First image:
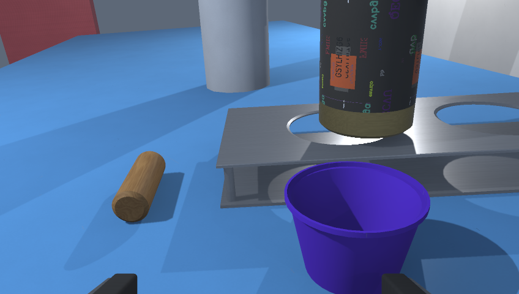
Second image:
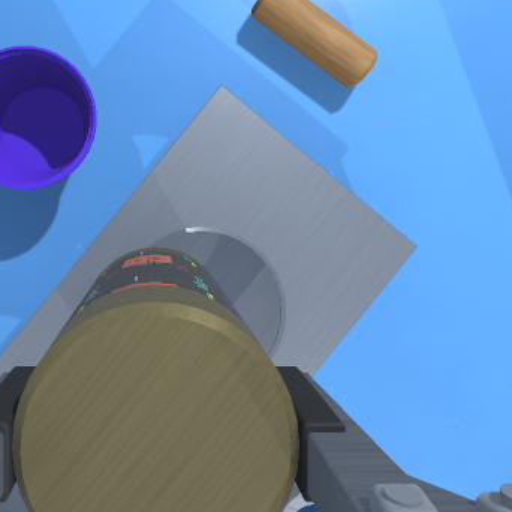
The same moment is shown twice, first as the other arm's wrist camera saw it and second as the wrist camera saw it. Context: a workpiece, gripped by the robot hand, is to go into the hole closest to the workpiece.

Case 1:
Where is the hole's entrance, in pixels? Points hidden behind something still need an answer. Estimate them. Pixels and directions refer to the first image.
(339,124)
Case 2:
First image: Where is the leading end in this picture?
(364,122)
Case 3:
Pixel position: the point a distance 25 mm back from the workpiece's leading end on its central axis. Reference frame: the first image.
(367,79)
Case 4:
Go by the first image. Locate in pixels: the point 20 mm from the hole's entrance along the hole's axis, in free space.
(340,92)
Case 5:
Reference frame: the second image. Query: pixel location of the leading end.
(155,317)
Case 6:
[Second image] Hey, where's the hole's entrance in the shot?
(201,312)
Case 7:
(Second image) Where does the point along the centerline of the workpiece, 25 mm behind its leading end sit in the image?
(155,336)
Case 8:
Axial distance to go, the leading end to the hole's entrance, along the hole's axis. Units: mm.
5 mm
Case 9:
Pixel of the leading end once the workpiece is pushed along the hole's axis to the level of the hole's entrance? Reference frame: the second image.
(155,313)
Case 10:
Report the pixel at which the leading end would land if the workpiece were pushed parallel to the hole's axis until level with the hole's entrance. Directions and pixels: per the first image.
(363,131)
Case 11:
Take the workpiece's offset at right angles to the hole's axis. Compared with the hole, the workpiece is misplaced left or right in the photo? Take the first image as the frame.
Right
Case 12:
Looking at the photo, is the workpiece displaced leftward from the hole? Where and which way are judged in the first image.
No
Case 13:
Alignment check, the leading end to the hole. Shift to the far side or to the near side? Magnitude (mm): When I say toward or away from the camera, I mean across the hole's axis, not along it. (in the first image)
10 mm to the far side
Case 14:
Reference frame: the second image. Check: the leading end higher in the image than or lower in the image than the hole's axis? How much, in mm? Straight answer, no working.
1 mm lower
